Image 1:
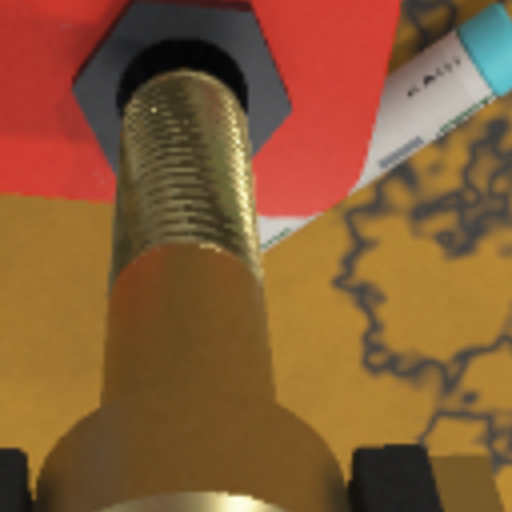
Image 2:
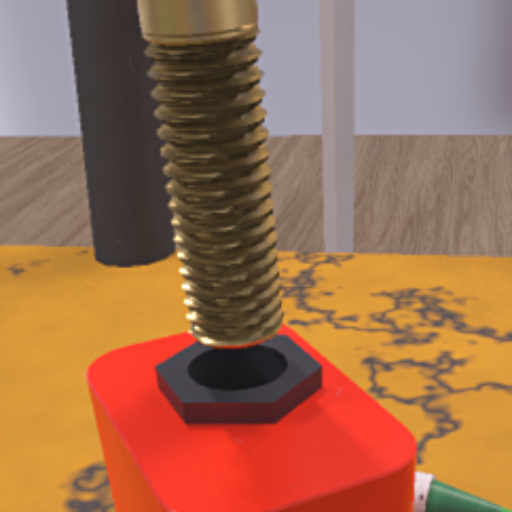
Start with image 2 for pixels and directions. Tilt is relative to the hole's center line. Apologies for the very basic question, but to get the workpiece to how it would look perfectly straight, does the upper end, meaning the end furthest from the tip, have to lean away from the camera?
Yes
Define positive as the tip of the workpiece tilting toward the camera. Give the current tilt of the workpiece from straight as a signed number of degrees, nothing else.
-1.5
